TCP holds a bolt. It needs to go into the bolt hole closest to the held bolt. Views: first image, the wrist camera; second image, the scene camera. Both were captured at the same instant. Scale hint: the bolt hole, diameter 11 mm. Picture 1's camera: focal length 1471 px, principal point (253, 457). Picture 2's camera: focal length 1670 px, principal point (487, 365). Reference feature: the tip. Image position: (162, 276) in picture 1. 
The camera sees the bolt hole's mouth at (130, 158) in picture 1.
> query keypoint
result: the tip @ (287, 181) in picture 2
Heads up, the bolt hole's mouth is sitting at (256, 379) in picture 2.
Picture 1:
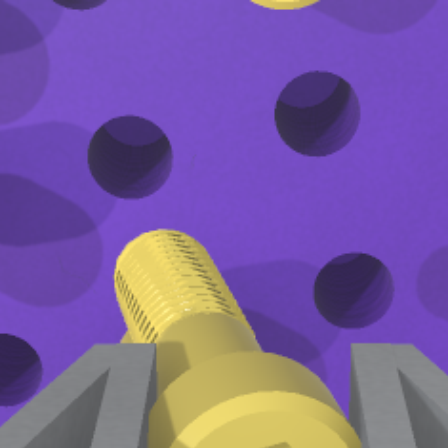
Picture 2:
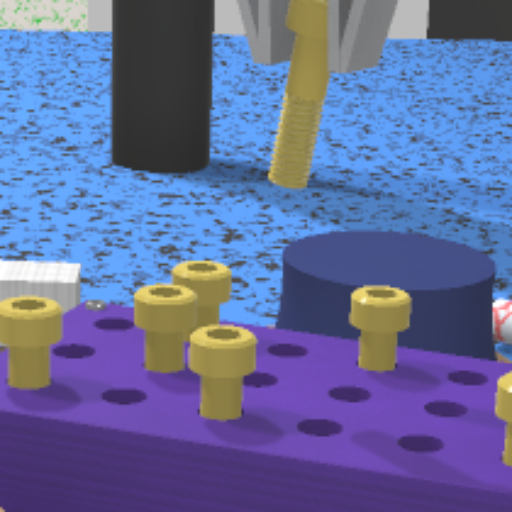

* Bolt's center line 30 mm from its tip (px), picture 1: (222, 404)
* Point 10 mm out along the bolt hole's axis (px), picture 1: (127, 180)
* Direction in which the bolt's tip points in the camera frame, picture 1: [-0.21, -0.45, 0.87]
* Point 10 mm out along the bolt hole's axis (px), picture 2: (257, 341)
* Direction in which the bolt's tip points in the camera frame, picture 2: [-0.24, 0.89, 0.39]
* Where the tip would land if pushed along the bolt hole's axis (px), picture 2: (278, 381)
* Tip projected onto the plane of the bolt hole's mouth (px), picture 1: (168, 138)
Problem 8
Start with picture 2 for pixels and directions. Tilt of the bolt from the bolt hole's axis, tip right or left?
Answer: Left
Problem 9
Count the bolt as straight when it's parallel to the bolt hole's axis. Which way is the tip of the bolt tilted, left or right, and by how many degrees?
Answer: Left, 8 degrees
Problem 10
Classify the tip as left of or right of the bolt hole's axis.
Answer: Right
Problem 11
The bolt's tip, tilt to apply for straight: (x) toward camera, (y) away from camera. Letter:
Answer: x
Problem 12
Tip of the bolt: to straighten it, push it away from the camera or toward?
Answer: Toward
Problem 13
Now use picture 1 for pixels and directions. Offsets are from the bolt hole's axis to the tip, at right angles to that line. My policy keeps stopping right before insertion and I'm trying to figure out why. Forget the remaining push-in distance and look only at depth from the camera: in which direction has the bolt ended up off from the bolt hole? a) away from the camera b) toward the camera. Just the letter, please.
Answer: b
